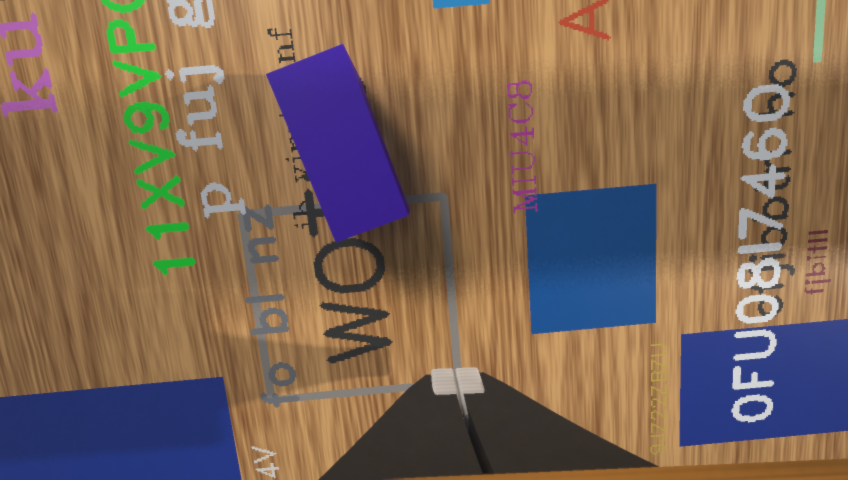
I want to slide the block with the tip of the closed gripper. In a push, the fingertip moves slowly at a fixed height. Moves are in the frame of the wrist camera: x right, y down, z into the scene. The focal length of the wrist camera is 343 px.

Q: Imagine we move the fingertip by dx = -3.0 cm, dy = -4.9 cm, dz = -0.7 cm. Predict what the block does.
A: It slides, and turns clockwise by about 15° (seen from above).

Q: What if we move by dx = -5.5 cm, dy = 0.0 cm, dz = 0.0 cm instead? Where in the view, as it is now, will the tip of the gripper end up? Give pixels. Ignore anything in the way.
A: (274, 384)

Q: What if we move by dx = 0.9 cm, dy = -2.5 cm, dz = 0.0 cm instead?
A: (483, 303)
